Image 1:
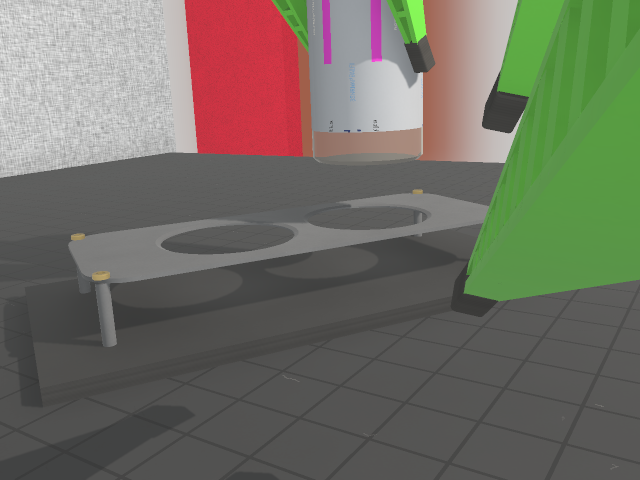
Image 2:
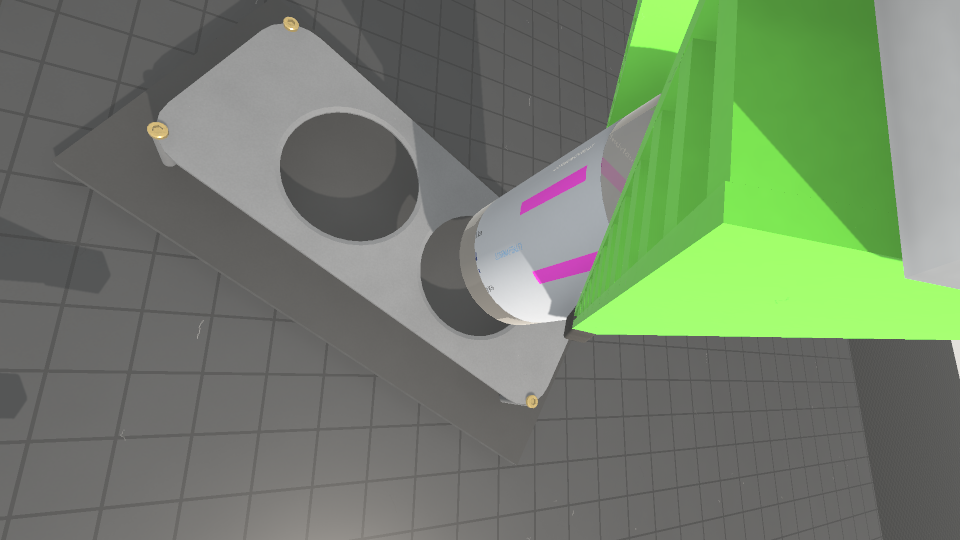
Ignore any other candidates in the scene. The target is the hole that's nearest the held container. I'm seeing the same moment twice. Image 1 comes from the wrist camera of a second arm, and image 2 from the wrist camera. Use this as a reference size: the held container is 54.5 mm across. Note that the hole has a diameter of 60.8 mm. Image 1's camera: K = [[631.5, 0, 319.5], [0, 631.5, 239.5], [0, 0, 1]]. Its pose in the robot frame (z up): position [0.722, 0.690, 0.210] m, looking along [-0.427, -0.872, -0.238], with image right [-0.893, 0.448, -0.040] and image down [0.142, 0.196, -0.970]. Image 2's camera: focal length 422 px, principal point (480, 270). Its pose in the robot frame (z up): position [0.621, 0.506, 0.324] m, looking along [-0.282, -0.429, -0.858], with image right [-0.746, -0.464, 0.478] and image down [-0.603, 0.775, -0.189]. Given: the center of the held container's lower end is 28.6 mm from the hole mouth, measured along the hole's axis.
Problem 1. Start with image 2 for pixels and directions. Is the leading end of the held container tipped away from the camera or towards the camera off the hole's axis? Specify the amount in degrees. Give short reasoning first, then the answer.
If it were straight, the held container would be seen about 35° from end-on
It's seen about 35° from end-on
Its rear end leans 35 - 35 = 0°
=> 0°
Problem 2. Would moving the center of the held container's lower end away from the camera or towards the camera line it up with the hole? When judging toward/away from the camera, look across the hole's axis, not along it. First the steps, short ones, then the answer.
Image 2: leading end at (513, 263), hole at (478, 274)
Image 1: leading end at (367, 158), hole at (366, 215)
Let g be the gap along the axis, d the offset away from image 2's camera, and s the offset downward in image 2
s ≈ 0.9 mm
In image 2 it looks 15.9 mm out along the axis: 0.51 g + 0.86 d = 15.9
In image 1 it looks 28.3 mm out along the axis: 0.98 g + 0.2 d - 0.01 s = 28.3
Solving: g = 28.6 mm, d = 1.5 mm
=> towards
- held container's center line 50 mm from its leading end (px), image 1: (365, 54)
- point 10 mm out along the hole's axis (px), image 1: (366, 196)
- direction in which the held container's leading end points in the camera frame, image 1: [0.04, 0.97, 0.24]
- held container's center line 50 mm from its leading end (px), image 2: (594, 233)
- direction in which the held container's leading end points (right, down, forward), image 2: [-0.48, 0.19, 0.86]
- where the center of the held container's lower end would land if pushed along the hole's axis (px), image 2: (482, 274)
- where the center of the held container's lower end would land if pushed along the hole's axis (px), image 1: (368, 214)
